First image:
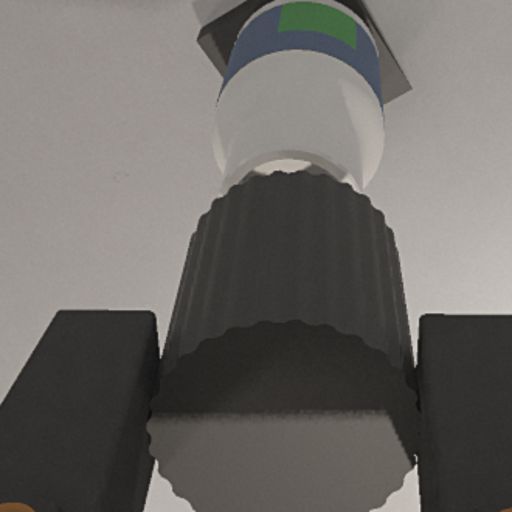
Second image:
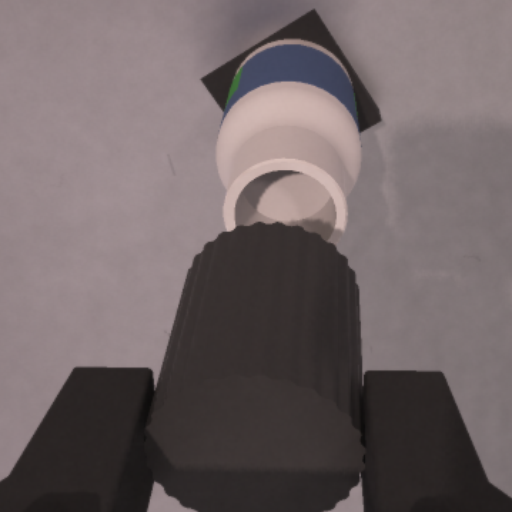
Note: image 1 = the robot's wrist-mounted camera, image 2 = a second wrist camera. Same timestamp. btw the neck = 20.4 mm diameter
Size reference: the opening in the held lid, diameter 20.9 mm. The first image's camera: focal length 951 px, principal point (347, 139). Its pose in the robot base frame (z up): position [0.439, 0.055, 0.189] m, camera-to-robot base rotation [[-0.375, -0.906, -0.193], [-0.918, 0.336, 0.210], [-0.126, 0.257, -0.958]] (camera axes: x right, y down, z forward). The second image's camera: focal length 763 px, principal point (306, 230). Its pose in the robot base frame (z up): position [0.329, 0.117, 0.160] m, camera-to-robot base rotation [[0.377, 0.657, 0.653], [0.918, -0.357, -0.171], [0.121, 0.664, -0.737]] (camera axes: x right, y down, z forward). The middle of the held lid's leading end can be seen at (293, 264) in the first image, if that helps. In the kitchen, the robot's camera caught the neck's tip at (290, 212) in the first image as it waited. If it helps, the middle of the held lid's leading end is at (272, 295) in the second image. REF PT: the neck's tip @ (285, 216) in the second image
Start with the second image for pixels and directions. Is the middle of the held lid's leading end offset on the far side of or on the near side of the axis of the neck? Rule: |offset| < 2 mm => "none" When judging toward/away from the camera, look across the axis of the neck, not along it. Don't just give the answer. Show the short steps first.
The second image: leading end at (272, 295), neck at (285, 216)
The first image: leading end at (293, 264), neck at (290, 212)
Let g be the gap along the axis, d the offset away from the second image's camera, and s the offset to the right in the second image
s ≈ -1.2 mm
In the second image it looks 11.5 mm out along the axis: 0.49 g + 0.87 d + 0.01 s = 11.5
In the first image it looks 6.2 mm out along the axis: 0.52 g - 0.85 d + 0.04 s = 6.2
Solving: g = 17.5 mm, d = 3.4 mm
Final answer: Far side

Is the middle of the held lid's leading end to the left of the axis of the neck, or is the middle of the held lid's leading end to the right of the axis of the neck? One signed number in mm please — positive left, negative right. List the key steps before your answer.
Leading end at (272, 295), neck at (285, 216)
Gap along the axis ≈ 17.5 mm
Pushed straight on, it lands at (276, 234)
Its miss has a component of 7.4 px left
Scale that way ≈ 6.08 px/mm
Offset = 7.4 / 6.08 = 1.2 mm
Final answer: 1.2

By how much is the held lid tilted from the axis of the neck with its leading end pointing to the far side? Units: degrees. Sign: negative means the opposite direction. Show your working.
Leading end at (272, 295)
20 mm back along its center line: (260, 394)
If it were straight, that would be at (265, 388)
The difference has a component of 6.5 px to the far side
At about 6.15 px/mm, that's 6.5 / 6.15 = 1.1 mm
Its rear end leans asin(1.1 / 20) = 3° that way, so its leading end points to the near side
Final answer: -3

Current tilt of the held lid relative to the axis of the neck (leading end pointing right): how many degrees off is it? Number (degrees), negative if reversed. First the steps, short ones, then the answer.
Leading end at (272, 295)
20 mm back along its center line: (260, 394)
If it were straight, that would be at (265, 388)
The difference has a component of 3.8 px left
At about 8.11 px/mm, that's 3.8 / 8.11 = 0.5 mm
Its rear end leans asin(0.5 / 20) = 1° that way, so its leading end points right
Final answer: 1
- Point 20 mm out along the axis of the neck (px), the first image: (281, 299)
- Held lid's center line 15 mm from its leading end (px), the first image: (290, 339)
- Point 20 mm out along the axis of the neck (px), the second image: (281, 285)
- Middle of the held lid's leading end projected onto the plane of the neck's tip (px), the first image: (300, 191)
